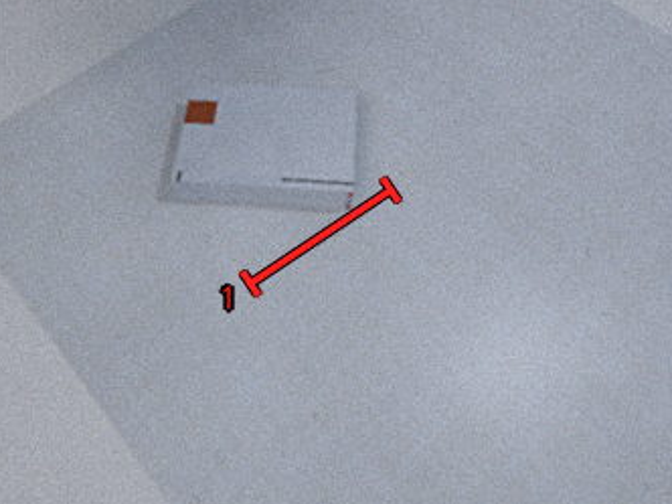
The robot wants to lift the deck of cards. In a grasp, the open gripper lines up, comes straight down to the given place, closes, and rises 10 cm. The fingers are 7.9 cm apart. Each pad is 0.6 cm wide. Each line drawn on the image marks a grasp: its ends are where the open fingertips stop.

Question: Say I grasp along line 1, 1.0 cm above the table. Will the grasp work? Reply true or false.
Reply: false
